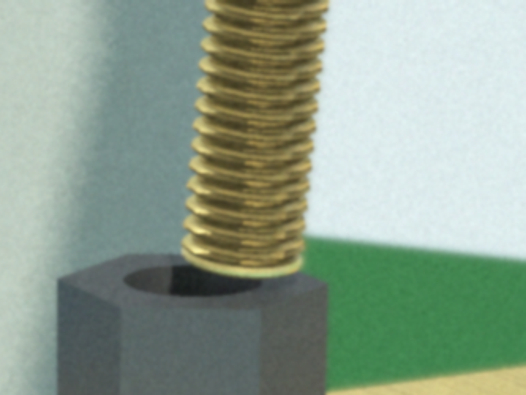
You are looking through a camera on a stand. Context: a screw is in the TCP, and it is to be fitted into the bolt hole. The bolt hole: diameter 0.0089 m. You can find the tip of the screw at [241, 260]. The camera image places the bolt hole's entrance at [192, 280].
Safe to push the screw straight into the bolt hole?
Not yet. Tilt the screw's top 5° left and 4° to the far side, pivoting on its bottom. Move the screw 0.3 cm left and 0.1 cm to the far side. Then slide it straight in.
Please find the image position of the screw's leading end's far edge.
[241, 243]
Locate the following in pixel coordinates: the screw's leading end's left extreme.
[181, 255]
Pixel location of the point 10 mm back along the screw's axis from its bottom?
[257, 107]
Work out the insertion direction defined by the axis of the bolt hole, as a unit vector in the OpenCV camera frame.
[-0.01, 0.95, 0.31]
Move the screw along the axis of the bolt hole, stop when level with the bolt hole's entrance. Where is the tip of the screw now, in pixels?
[241, 286]
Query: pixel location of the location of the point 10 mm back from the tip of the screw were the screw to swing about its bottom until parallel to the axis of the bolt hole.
[244, 104]
